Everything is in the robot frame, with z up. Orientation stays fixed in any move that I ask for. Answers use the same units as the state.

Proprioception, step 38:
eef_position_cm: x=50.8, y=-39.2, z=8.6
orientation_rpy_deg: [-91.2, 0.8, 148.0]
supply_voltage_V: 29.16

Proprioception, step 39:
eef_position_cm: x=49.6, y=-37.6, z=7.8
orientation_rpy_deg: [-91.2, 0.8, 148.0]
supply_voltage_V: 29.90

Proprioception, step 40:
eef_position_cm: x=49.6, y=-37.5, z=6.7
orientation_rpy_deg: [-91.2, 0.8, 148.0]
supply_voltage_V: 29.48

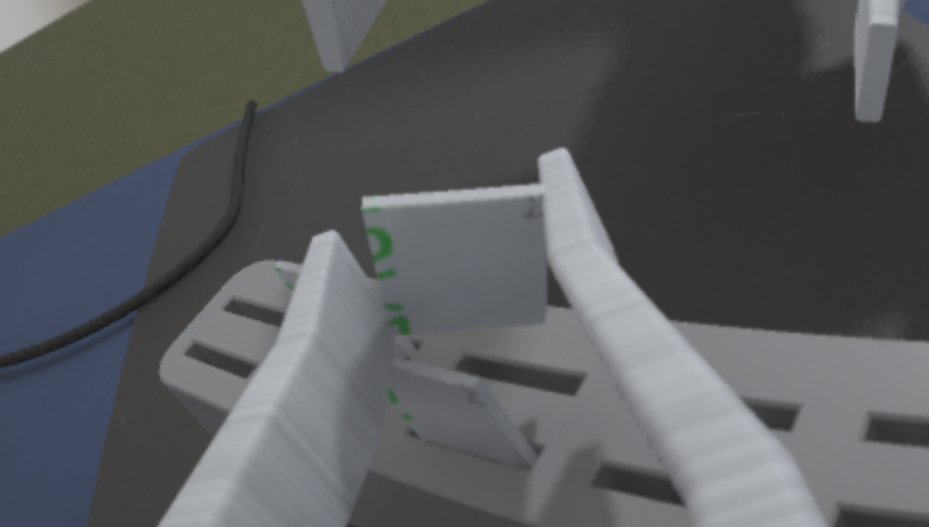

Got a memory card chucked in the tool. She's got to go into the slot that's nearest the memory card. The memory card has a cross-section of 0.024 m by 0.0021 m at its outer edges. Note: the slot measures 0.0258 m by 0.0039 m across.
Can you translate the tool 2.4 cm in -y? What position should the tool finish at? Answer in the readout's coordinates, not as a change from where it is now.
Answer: x=49.6, y=-39.9, z=6.7
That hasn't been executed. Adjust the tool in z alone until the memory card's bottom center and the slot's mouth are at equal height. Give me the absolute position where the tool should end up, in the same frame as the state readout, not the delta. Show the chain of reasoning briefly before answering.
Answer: Now at x=49.6, y=-37.5, z=6.7
Move by x=0.0, y=0.0, z=-1.5
x: 49.6 + 0.0 = 49.6
y: -37.5 + 0.0 = -37.5
z: 6.7 - 1.5 = 5.2
Answer: x=49.6, y=-37.5, z=5.2
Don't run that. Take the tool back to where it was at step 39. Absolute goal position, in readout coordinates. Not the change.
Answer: x=49.6, y=-37.6, z=7.8
